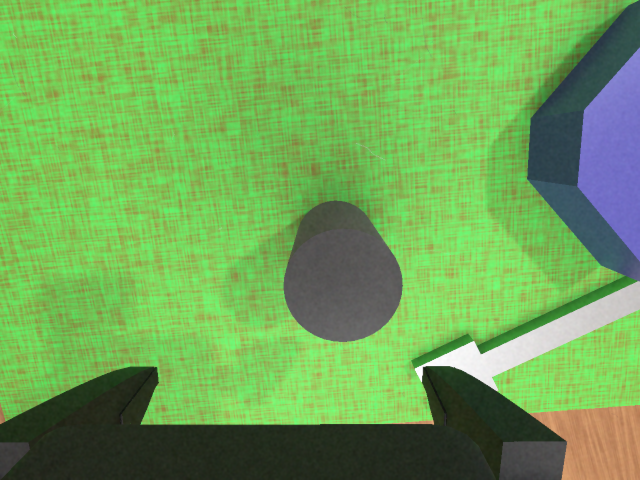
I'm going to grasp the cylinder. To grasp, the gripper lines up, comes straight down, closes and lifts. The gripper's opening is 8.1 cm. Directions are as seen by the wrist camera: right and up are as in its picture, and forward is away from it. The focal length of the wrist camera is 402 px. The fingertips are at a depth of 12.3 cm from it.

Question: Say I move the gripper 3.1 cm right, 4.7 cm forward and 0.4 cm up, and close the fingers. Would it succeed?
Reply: No.
